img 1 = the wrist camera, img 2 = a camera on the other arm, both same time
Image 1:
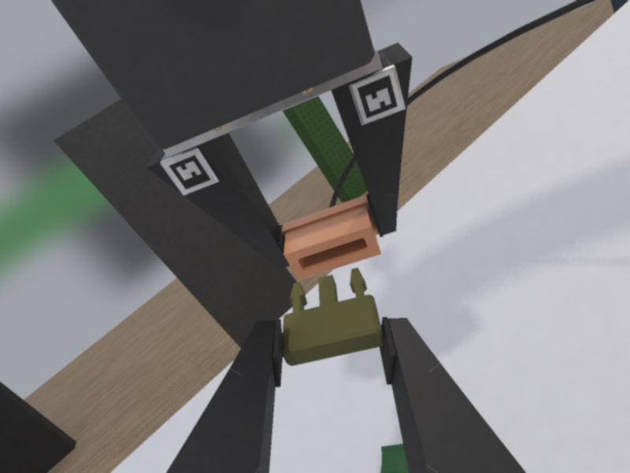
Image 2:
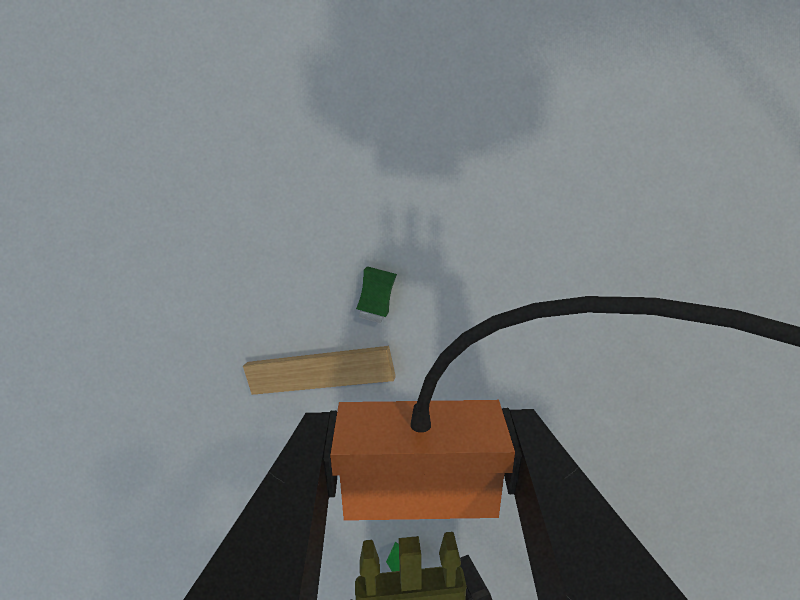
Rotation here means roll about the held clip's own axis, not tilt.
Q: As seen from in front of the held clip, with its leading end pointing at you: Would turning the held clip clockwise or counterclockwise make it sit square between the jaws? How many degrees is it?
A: counterclockwise, 16°
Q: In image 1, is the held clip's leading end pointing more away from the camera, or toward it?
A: away
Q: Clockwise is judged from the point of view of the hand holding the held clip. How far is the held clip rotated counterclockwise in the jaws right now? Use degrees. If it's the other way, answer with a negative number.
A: 16
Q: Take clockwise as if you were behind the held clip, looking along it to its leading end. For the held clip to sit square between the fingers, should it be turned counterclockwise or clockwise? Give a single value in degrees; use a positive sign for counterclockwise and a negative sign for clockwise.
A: -16
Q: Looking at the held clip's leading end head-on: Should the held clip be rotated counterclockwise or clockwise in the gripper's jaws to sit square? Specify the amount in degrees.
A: counterclockwise, 16°
